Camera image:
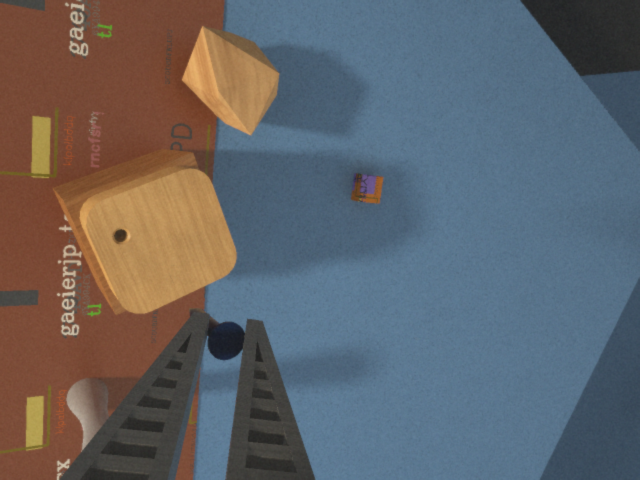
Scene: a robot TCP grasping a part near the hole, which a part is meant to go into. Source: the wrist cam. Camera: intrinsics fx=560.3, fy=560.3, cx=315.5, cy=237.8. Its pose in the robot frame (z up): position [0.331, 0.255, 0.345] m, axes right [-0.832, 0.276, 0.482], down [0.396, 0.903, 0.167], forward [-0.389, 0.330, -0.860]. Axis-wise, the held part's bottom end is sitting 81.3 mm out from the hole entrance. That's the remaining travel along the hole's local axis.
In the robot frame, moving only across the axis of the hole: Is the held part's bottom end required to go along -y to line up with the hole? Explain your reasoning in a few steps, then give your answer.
Move right ≈ -7.0 mm, along [-0.95, 0.32, 0.00]
Move toward the bottom of the picture ≈ -12.1 mm, along [0.32, 0.95, 0.00]
y: -7.0 × 0.32 + -12.1 × 0.95 = -13.7 mm
So: Yes

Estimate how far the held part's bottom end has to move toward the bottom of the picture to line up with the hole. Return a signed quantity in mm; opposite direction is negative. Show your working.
Tip at [190, 309], hole at [121, 236]
Gap along the axis ≈ 81.3 mm
Pushed straight in, it lands at [138, 260]
Its miss has a component of 26.0 px toward the bottom of the picture
Scale that way ≈ 2.16 px/mm
Offset = 26.0 / 2.16 = 12.0 mm
So: -12.0

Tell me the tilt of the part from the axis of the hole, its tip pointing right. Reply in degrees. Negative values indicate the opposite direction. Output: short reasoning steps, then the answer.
Tip at [190, 309]
30 mm back along its center line: [223, 337]
If it were straight, that would be at [219, 337]
The difference has a component of 3.1 px right
At about 3.36 px/mm, that's 3.1 / 3.36 = 0.9 mm
Its rear end leans asin(0.9 / 30) = 2° that way, so its tip points left
So: -2

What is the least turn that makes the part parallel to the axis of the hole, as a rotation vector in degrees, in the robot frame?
[1, 2, 0]

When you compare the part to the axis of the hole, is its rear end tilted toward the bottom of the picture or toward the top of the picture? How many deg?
0°

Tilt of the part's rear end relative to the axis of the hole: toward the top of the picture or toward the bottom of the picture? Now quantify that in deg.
0°
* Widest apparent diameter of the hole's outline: 14 px
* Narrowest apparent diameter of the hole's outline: 13 px
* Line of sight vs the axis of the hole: 14°
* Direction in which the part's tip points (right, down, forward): [-0.51, -0.17, 0.84]
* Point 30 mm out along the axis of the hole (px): [135, 248]
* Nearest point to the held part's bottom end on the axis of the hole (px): [167, 276]
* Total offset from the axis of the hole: 14.0 mm
